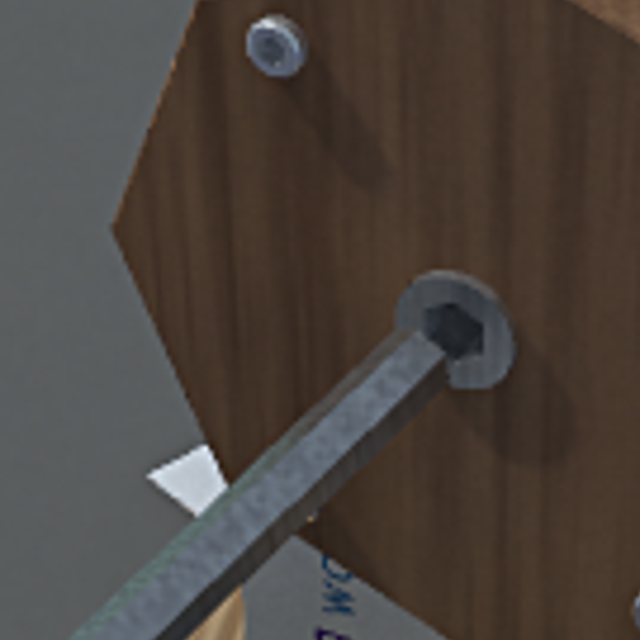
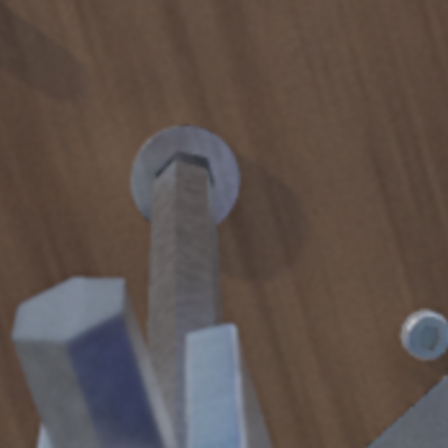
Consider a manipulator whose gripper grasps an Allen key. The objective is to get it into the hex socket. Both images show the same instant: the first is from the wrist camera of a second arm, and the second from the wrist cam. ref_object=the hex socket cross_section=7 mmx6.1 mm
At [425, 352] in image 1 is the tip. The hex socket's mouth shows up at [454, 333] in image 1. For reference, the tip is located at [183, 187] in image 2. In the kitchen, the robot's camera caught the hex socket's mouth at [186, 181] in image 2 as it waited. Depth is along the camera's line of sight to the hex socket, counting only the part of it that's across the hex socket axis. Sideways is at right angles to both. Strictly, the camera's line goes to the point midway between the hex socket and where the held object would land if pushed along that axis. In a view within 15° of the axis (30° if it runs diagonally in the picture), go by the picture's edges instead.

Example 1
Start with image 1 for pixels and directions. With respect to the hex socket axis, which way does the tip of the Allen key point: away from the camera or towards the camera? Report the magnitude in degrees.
Towards, 18 degrees
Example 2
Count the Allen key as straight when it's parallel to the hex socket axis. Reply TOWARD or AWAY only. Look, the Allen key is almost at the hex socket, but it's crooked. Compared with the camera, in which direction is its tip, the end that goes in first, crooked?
TOWARD
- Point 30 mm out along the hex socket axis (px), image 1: [293, 526]
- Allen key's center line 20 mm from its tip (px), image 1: [277, 495]
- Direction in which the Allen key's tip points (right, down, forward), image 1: [0.63, -0.57, 0.53]
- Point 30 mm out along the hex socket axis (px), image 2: [248, 224]
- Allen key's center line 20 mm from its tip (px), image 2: [185, 274]
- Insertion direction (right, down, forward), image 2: [-0.17, -0.07, 0.98]
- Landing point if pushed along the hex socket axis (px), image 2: [177, 183]
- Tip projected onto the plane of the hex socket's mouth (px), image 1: [444, 330]
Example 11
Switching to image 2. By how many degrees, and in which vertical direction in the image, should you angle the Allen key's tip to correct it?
16° down
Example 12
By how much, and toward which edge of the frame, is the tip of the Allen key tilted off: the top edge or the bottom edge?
16° toward the top edge
